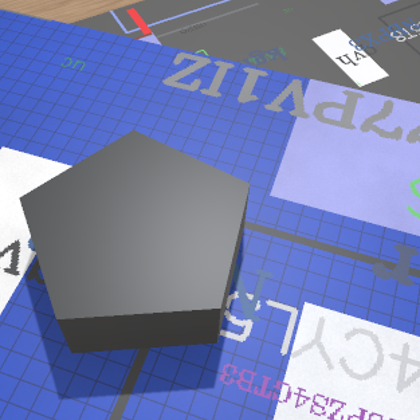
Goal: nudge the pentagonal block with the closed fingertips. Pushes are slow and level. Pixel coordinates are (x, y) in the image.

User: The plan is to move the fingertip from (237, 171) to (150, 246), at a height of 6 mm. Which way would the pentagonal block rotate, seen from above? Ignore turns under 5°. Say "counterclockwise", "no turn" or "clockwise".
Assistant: no turn
